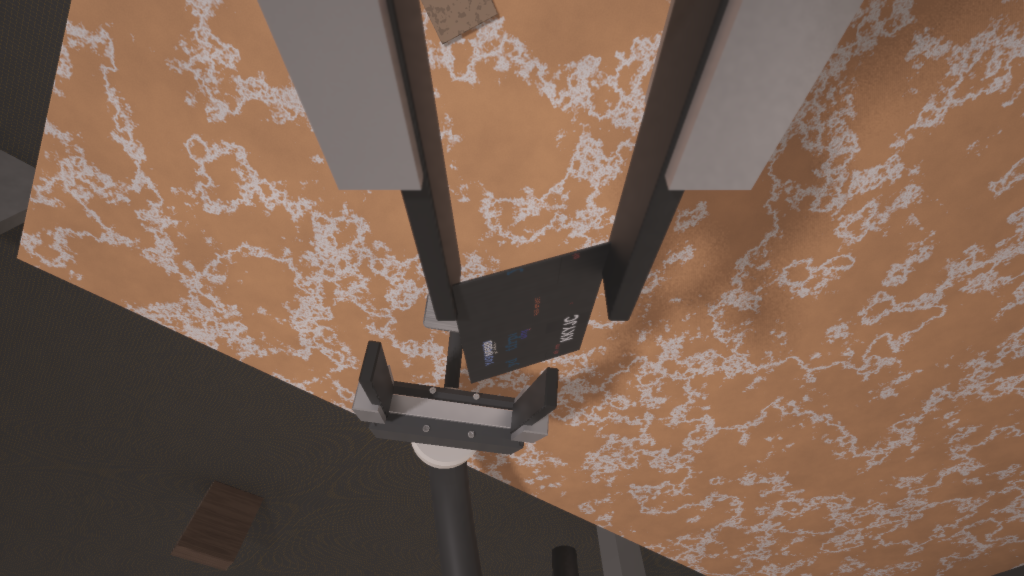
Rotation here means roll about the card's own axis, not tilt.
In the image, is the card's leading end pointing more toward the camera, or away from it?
Away
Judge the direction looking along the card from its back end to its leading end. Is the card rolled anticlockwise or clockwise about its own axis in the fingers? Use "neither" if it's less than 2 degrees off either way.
Anticlockwise
